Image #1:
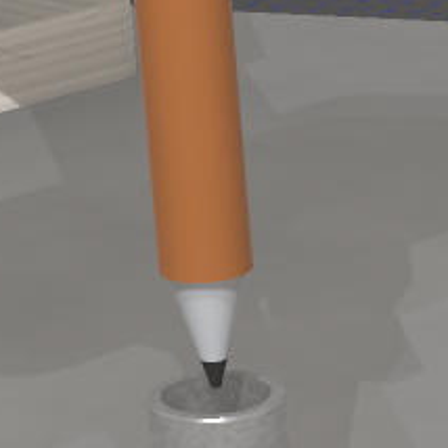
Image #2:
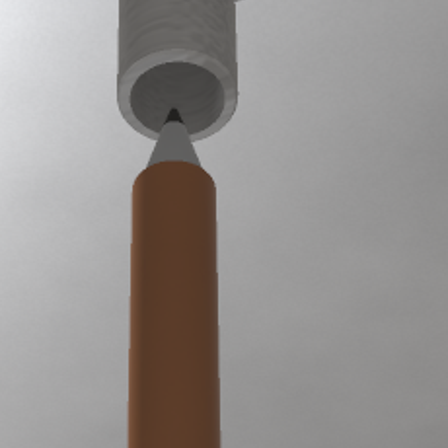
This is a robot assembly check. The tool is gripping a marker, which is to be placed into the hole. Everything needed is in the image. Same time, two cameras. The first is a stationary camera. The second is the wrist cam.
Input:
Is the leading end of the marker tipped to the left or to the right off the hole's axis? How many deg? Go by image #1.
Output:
0°

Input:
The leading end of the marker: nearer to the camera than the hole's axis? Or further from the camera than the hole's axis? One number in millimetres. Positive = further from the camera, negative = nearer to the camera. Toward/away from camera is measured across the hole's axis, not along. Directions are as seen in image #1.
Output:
-1.0

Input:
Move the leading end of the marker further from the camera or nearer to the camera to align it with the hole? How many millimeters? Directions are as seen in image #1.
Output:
further, 1.0 mm

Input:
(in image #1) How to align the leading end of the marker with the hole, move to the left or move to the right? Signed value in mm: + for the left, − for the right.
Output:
0.2

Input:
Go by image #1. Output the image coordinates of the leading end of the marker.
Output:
[216, 386]

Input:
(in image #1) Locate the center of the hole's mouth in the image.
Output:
[215, 393]

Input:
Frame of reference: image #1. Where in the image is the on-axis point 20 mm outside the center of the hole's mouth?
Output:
[203, 243]

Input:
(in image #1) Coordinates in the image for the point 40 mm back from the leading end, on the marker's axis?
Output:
[189, 81]

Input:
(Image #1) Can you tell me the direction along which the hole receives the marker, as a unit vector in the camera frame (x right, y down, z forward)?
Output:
[0.10, 0.98, 0.19]

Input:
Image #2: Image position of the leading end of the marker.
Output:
[174, 111]

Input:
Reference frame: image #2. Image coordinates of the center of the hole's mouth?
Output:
[177, 100]

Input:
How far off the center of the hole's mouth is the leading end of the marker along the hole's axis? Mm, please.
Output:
1.3 mm

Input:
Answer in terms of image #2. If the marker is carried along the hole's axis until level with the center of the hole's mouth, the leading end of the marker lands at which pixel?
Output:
[174, 104]

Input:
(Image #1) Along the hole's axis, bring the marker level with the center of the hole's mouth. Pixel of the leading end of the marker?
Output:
[217, 396]
